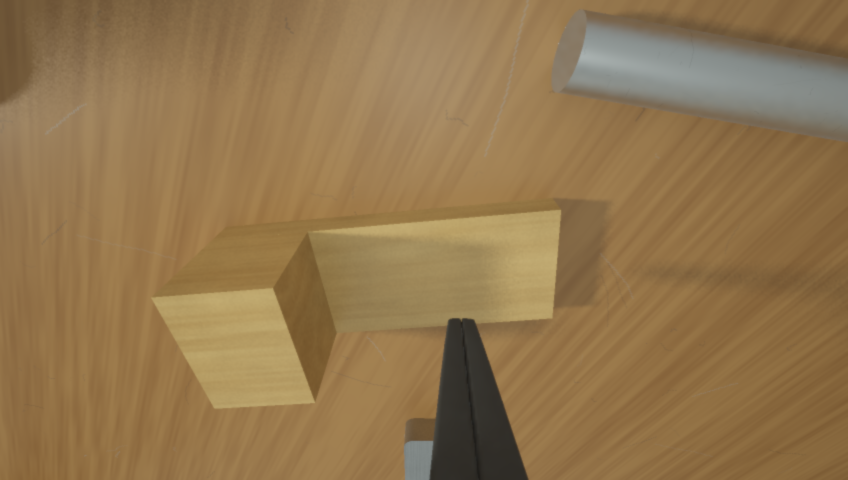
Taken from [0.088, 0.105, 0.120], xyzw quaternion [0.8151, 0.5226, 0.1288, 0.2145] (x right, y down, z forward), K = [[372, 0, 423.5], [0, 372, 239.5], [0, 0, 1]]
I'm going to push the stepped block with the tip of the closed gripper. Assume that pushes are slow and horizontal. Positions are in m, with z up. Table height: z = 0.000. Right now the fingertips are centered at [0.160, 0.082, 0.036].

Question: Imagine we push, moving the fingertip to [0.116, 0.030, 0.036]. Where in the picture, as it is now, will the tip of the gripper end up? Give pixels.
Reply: [224, 272]

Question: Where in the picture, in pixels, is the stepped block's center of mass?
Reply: [334, 293]

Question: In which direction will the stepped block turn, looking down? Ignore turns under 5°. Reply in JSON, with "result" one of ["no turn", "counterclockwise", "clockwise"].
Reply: {"result": "counterclockwise"}
